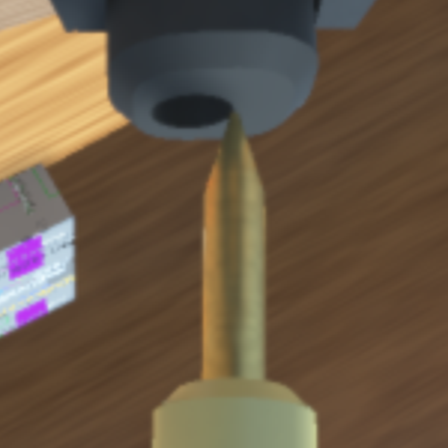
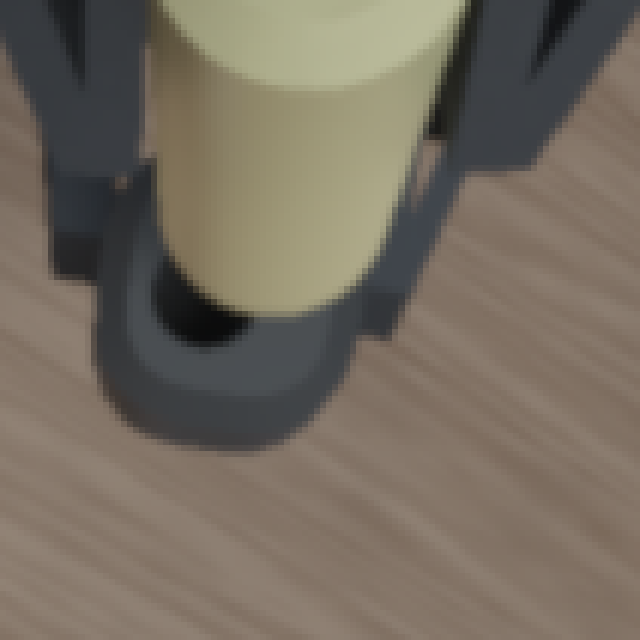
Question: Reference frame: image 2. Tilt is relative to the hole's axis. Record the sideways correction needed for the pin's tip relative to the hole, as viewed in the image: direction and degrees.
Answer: Left, 3°
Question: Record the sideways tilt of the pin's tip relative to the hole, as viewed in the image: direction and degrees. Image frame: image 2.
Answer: Right, 3°
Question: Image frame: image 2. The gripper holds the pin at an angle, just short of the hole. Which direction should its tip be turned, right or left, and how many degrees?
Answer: Left, 3 degrees
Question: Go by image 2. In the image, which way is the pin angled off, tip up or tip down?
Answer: Tip down
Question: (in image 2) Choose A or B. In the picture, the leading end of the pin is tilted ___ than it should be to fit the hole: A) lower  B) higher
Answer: A
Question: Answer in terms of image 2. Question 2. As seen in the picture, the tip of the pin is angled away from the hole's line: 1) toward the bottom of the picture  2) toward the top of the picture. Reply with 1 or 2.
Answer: 1
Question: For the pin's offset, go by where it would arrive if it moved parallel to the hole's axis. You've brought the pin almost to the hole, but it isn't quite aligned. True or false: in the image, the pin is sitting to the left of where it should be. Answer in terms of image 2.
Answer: False
